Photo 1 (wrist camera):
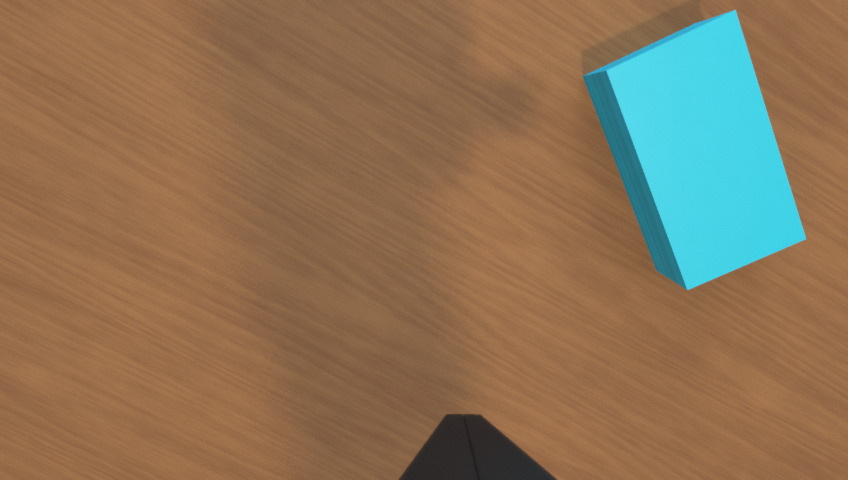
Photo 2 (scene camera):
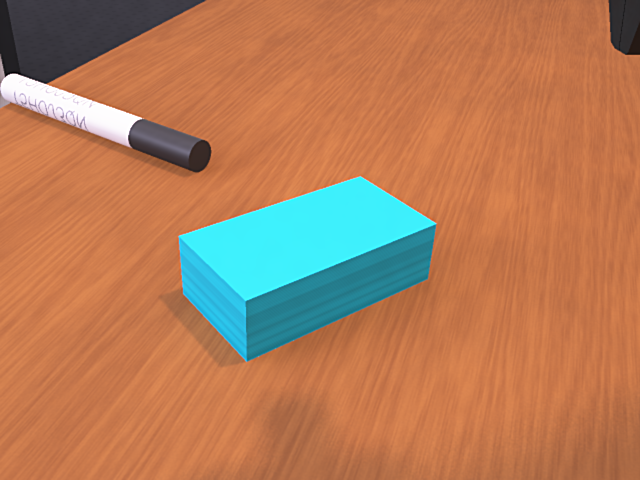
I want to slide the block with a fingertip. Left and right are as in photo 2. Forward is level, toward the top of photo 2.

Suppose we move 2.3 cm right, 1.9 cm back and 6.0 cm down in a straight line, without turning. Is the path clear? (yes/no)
yes
